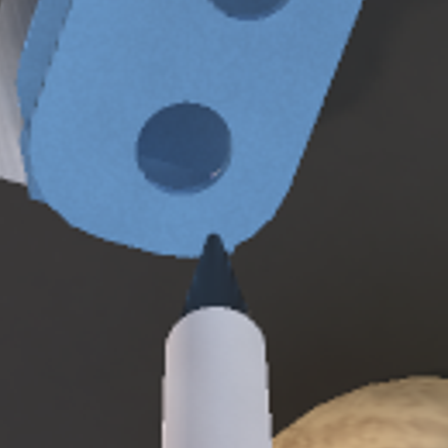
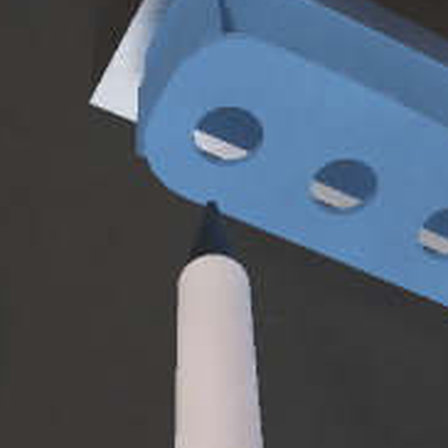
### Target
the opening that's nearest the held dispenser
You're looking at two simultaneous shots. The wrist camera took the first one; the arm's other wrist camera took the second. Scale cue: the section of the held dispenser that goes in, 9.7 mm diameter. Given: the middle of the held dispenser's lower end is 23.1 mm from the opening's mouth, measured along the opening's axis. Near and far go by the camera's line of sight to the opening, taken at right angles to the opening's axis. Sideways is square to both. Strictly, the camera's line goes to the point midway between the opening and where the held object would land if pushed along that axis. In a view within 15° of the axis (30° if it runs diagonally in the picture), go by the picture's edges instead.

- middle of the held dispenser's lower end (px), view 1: (213, 240)
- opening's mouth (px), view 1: (184, 149)
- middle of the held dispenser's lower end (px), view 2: (211, 205)
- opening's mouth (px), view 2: (228, 137)
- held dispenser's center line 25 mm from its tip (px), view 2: (213, 273)
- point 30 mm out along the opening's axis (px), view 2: (237, 229)
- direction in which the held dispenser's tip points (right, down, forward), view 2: [-0.03, -0.50, 0.87]
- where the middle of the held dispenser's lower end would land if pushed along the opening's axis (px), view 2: (206, 136)
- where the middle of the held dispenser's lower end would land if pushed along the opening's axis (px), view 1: (186, 178)

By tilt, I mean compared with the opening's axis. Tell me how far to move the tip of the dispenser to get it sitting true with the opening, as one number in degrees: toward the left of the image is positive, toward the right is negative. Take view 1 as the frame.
10°

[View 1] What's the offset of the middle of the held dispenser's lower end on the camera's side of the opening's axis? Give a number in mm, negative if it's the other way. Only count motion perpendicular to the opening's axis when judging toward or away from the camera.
-4.0

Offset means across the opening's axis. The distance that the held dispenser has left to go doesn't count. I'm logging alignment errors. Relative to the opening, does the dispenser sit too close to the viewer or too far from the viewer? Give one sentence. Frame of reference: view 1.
It sits too far from the viewer.
